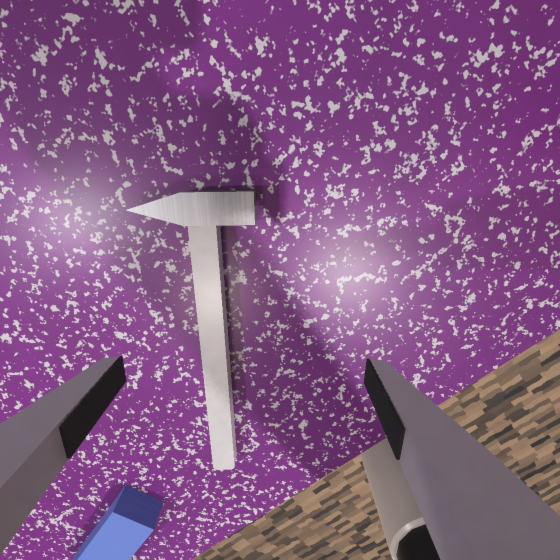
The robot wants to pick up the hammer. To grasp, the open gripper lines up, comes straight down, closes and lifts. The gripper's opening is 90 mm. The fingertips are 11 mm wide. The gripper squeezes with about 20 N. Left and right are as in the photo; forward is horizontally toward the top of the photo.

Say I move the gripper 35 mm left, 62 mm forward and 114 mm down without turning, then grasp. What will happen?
A finger catches its edge, and pushes it aside.

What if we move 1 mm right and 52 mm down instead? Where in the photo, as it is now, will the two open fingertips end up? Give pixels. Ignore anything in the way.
(171, 310) and (340, 312)

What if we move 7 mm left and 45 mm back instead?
(125, 461) and (339, 462)

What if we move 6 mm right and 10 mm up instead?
(129, 384) and (389, 386)

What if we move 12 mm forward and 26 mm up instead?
(74, 386) and (392, 389)

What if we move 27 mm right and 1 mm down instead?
(197, 366) and (433, 368)

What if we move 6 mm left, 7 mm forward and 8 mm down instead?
(115, 340) and (345, 343)

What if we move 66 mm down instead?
(177, 301) and (333, 303)
